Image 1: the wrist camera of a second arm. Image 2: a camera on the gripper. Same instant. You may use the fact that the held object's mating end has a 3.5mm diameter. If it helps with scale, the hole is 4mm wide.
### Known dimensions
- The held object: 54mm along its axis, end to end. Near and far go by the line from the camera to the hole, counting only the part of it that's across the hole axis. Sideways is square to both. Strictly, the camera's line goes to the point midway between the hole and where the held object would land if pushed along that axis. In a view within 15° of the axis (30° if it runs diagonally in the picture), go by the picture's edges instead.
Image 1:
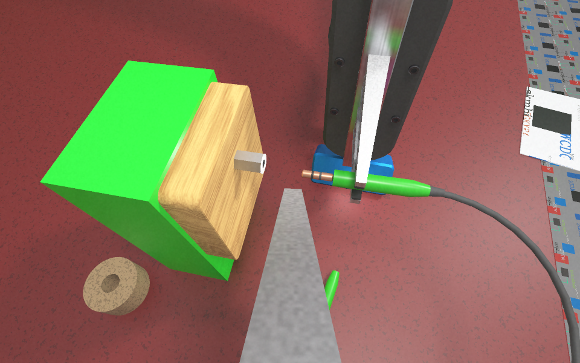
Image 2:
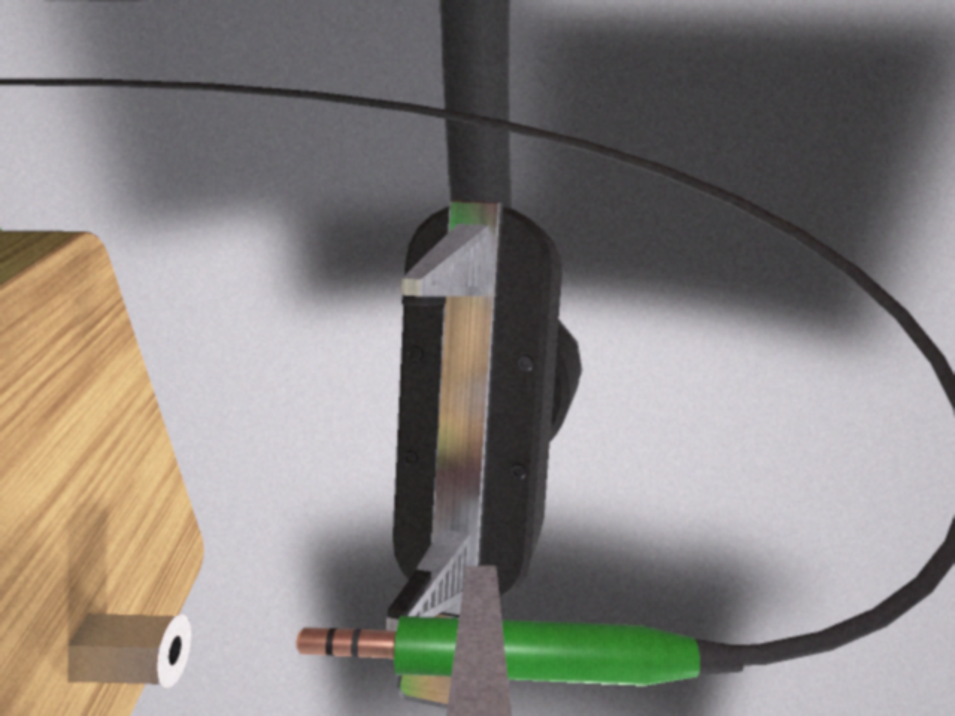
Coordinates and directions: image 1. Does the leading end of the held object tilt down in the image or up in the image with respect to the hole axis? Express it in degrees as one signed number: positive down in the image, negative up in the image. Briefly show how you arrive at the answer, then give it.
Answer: Leading end at (302, 173)
50 mm back along its center line: (417, 189)
If it were straight, that would be at (418, 190)
The difference has a component of 1.4 px up in the image
At about 2.36 px/mm, that's 1.4 / 2.36 = 0.6 mm
Its tail end leans asin(0.6 / 50) = 1° that way, so its leading end points down in the image
=> 1
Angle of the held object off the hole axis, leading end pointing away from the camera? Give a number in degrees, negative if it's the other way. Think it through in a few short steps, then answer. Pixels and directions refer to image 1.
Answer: If it were straight, the held object would be seen about 84° from end-on
It's seen about 85° from end-on
Its tail end leans 85 - 84 = 1° away from the camera, so its leading end points toward the camera
=> -1
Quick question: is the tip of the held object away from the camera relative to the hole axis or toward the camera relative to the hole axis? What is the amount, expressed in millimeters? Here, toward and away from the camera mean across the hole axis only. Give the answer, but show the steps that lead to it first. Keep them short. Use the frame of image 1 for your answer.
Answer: Image 1: leading end at (302, 173), hole at (263, 163)
Image 2: leading end at (299, 640), hole at (174, 650)
Let g be the gap along the axis, d the offset away from image 1's camera, and s the offset downward in image 1
s ≈ 1.7 mm
In image 1 it looks 17.6 mm out along the axis: 0.97 g + 0.23 d = 17.6
In image 2 it looks 15.6 mm out along the axis: 0.91 g - 0.41 d = 15.6
Solving: g = 17.8 mm, d = 1.5 mm
=> away, 1.5 mm
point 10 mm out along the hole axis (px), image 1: (285, 167)
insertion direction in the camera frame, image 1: [-0.98, -0.15, 0.14]
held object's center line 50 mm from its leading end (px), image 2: (662, 655)
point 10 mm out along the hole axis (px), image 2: (245, 652)
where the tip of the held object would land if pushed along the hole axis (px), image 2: (172, 636)
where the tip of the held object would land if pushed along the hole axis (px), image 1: (263, 167)
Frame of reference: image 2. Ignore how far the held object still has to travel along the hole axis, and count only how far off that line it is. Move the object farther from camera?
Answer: Yes
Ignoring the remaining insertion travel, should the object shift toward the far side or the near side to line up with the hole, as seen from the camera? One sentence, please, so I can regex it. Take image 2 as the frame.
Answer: It should shift toward the far side.
